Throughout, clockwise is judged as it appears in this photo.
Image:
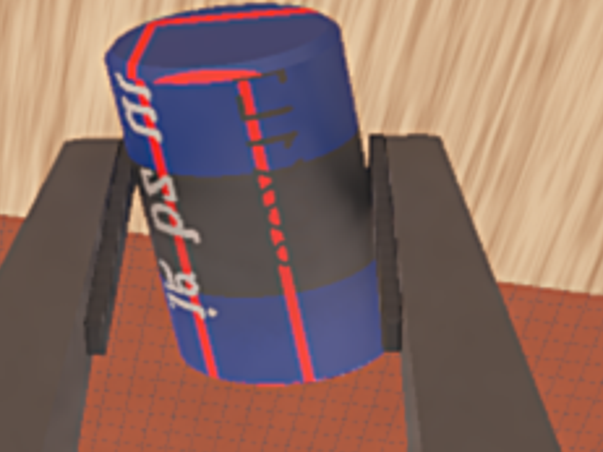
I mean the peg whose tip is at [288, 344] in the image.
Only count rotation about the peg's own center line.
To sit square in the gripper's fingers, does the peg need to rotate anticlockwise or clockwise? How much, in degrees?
9° anticlockwise
